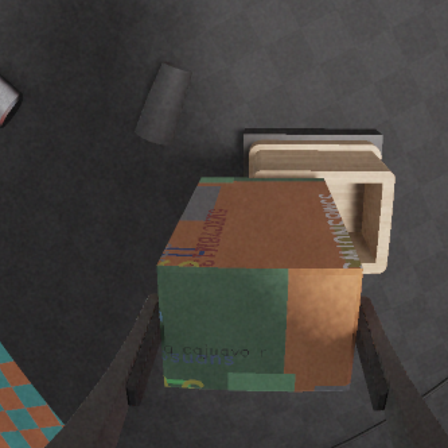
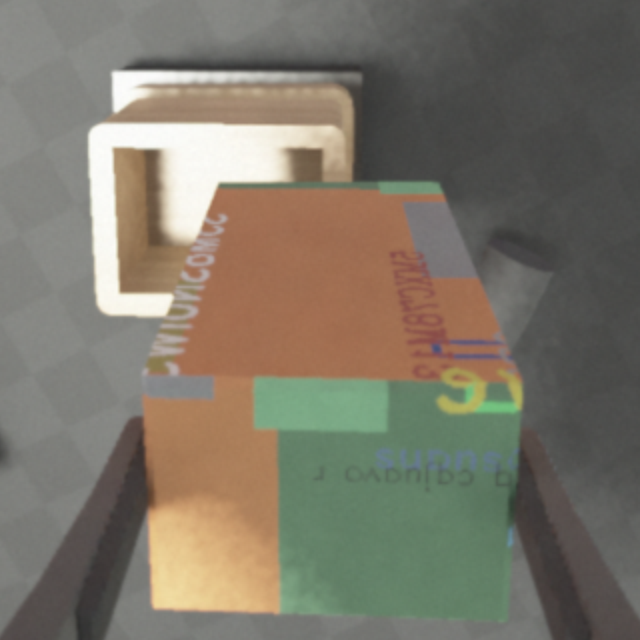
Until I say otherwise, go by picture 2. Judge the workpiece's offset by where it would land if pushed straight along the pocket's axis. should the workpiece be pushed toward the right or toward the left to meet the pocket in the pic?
toward the left

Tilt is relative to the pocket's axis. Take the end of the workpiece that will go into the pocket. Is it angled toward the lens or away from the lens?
Toward the lens

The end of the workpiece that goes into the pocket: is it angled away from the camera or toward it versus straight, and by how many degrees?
Toward the camera, 2°
